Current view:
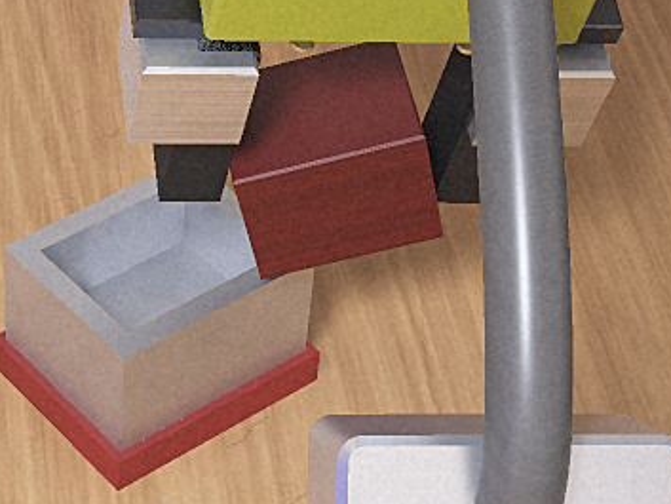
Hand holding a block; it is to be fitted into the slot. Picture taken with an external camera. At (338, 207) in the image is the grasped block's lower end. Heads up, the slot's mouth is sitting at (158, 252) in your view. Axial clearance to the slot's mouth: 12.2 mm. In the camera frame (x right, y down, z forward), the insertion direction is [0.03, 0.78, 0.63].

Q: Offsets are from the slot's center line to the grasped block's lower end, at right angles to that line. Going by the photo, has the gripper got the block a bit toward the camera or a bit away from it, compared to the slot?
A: A bit away from the camera, 7.3 mm.

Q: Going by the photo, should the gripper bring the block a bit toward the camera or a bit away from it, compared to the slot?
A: A bit toward the camera, 7.3 mm.

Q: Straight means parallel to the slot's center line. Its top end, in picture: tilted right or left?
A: left

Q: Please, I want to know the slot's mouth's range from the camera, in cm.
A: 49.5 cm

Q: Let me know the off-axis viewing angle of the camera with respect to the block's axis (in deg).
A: 39 degrees

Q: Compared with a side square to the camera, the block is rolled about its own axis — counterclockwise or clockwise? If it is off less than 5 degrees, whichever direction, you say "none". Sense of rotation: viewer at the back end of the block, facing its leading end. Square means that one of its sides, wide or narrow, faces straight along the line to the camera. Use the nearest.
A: none

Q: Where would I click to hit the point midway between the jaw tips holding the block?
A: (319, 169)

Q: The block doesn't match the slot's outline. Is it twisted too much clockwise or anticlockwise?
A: clockwise

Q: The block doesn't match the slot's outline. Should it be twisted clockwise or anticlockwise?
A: anticlockwise

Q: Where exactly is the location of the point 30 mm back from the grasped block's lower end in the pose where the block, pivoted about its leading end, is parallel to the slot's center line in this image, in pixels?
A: (349, 106)

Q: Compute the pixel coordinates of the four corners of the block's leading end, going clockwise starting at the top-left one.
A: (241, 179), (410, 138), (440, 236), (263, 278)

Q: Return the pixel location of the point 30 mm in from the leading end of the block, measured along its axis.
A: (318, 124)

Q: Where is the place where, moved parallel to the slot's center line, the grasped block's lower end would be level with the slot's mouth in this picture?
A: (333, 246)

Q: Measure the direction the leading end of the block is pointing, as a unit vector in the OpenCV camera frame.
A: [0.28, 0.64, 0.72]

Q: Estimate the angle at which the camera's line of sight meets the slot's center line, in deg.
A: 48 degrees

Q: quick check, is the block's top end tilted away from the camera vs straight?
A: no
